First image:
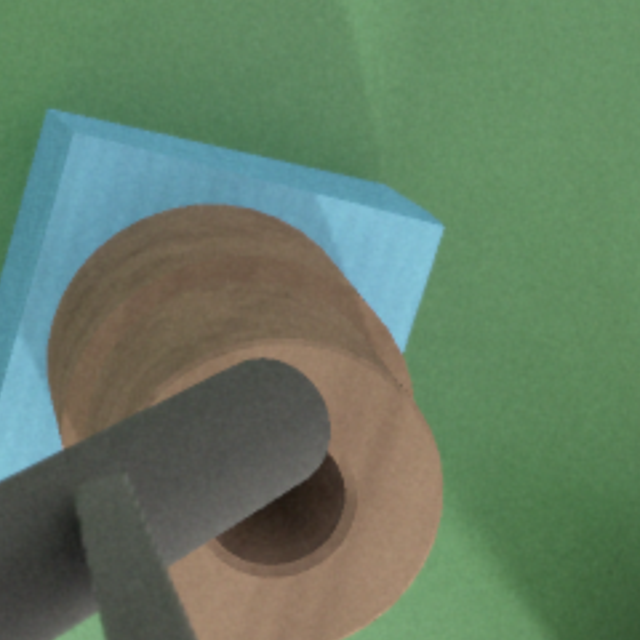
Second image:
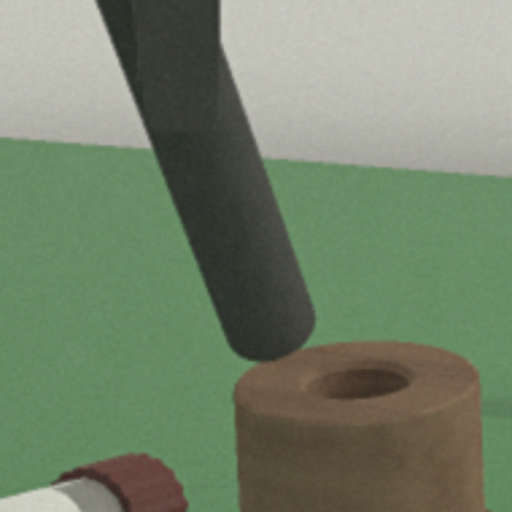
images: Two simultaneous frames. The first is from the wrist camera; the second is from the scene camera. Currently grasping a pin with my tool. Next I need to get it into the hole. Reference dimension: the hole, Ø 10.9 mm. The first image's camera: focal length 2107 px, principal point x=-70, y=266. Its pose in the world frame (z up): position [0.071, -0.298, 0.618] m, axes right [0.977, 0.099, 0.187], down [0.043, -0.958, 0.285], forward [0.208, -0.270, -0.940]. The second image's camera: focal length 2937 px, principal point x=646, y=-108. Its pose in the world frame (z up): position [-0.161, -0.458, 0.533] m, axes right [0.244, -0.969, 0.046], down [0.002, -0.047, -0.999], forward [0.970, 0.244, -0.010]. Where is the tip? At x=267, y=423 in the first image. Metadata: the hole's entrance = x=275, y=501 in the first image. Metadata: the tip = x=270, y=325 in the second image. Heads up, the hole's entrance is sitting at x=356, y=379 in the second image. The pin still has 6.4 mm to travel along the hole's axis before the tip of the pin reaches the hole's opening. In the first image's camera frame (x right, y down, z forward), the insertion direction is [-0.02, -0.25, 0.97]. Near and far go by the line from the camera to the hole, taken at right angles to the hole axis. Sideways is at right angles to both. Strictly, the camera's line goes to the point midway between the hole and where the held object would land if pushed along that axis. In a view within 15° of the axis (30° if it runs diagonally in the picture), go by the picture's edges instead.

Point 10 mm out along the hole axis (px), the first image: x=300, y=551
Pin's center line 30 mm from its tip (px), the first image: x=64, y=537
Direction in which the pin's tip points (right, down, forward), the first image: [0.54, -0.17, 0.82]
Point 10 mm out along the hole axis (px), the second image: x=352, y=287
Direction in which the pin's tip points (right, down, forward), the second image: [0.14, 0.72, 0.68]
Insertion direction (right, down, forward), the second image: [0.03, 0.98, 0.17]
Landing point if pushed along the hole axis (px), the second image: x=273, y=383
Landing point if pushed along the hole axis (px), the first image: x=253, y=396

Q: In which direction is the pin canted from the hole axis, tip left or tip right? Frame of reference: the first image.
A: Right

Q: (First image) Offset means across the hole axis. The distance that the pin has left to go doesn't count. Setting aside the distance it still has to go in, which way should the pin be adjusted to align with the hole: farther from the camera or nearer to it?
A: Farther

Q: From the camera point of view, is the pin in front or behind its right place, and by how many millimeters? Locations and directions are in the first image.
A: In front, 8.4 mm

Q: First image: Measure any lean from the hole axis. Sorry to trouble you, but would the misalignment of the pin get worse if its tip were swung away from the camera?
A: Yes

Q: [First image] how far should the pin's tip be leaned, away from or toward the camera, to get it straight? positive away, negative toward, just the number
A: -19°
